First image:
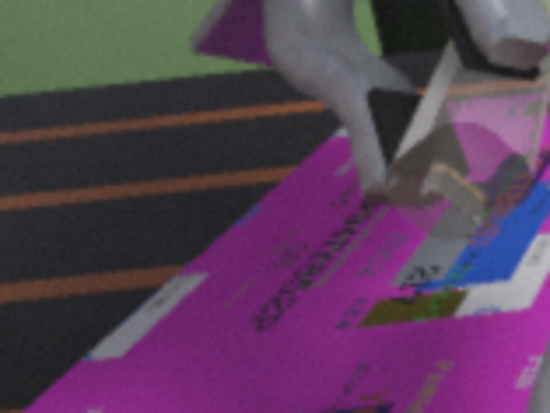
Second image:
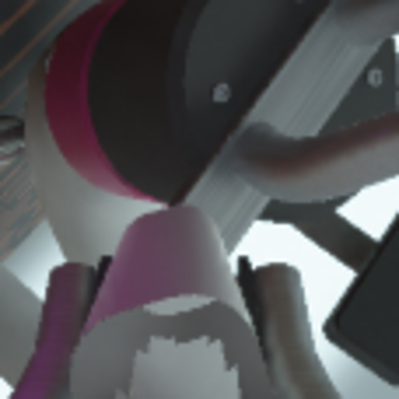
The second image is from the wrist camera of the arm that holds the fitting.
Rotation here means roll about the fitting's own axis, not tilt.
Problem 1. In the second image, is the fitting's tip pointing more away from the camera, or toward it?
away

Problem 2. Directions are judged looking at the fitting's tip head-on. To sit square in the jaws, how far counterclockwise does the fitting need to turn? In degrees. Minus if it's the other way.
16
